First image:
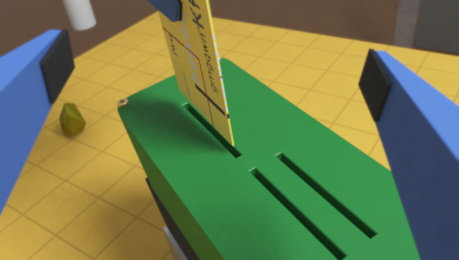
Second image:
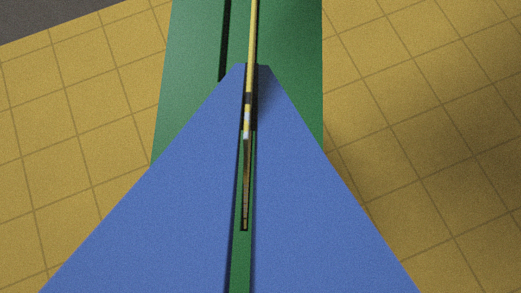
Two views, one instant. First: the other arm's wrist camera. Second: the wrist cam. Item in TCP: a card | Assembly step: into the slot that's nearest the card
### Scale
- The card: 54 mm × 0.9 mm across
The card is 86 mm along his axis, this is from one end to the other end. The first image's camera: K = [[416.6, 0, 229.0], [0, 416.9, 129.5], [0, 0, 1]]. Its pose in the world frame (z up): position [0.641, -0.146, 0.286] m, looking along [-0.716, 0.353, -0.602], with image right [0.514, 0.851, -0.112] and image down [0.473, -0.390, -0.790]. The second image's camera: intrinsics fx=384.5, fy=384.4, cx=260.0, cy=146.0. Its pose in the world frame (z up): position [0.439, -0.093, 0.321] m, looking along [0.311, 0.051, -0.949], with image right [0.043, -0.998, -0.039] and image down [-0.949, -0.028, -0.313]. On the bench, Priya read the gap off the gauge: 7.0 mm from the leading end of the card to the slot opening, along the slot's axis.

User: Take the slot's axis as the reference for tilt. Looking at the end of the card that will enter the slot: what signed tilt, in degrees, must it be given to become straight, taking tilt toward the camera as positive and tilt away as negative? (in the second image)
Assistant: -4.7°
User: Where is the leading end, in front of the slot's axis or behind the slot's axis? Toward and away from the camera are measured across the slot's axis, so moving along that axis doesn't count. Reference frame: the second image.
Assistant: in front
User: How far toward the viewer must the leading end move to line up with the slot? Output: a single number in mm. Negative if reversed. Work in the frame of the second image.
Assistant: -1
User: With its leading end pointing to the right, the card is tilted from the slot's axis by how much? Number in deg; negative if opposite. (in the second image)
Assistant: 0.7
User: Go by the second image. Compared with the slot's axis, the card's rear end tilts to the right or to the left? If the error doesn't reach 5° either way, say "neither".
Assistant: neither
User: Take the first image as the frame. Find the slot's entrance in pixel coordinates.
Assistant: [209, 127]
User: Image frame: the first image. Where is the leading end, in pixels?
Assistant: [204, 115]
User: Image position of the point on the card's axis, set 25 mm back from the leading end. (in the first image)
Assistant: [195, 75]
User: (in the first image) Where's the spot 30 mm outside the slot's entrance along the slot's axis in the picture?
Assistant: [195, 78]
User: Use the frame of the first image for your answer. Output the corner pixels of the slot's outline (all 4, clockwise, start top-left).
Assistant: [182, 104], [187, 102], [241, 154], [235, 157]
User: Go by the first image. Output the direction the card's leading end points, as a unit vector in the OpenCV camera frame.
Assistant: [0.13, 0.72, 0.68]
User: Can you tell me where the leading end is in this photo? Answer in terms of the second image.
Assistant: [248, 163]
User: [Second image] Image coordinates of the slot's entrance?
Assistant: [247, 165]
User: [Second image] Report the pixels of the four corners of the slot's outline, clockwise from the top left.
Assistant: [247, 105], [254, 105], [248, 231], [240, 230]
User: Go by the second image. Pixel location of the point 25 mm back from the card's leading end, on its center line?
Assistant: [249, 139]
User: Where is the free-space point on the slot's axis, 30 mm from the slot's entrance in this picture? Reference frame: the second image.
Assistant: [249, 143]
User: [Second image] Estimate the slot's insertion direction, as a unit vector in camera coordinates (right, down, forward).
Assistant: [-0.05, 0.31, 0.95]
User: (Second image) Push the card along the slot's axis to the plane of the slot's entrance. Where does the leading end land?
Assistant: [248, 167]
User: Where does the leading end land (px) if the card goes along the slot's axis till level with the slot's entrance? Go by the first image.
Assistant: [207, 126]
